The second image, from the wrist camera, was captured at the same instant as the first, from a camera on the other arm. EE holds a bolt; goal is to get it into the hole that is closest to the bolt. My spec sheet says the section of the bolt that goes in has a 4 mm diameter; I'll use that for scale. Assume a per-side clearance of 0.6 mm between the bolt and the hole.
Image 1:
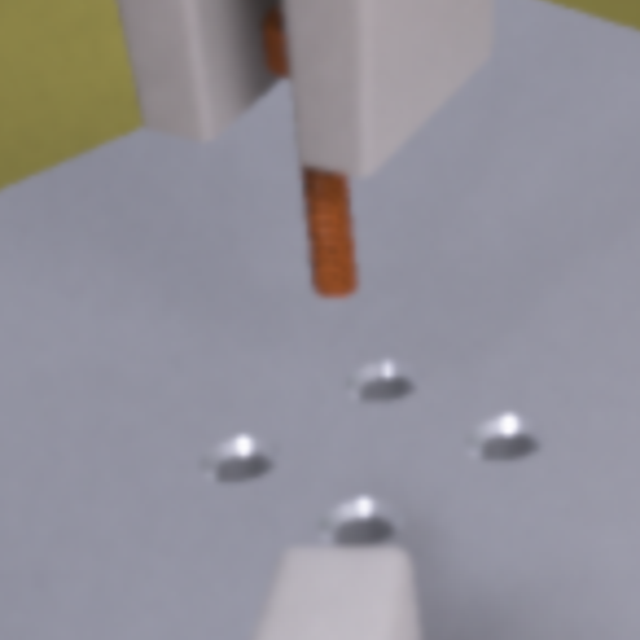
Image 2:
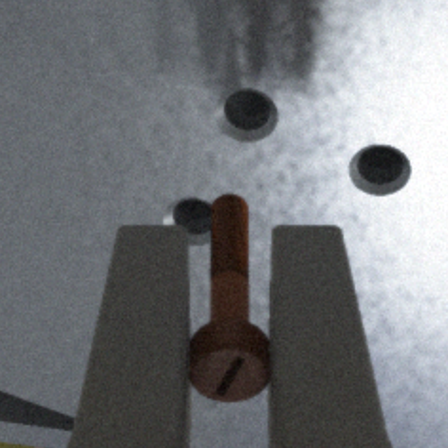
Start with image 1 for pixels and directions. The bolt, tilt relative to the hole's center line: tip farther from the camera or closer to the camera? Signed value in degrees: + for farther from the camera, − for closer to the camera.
5
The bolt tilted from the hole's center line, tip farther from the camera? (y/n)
Yes
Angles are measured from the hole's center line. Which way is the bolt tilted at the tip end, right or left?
Left
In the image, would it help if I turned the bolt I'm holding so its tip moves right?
Yes
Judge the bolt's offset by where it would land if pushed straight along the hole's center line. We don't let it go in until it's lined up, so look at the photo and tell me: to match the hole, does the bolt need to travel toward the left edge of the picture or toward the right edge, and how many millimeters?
Toward the right edge, 3 mm
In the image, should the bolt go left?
No
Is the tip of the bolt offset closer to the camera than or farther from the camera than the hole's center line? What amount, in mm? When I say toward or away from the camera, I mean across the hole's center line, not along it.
3 mm closer
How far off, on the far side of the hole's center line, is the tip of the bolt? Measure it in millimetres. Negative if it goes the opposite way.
-3
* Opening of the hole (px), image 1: (384, 381)
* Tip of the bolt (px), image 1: (335, 287)
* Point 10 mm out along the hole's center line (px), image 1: (366, 282)
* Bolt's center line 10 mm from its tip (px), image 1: (325, 184)
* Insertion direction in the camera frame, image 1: [0.07, 0.80, 0.60]
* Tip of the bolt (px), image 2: (229, 207)
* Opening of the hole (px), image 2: (246, 115)
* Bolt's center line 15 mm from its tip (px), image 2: (229, 303)
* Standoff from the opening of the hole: 12 mm
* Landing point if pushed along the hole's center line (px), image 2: (241, 146)
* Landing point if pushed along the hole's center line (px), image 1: (357, 403)
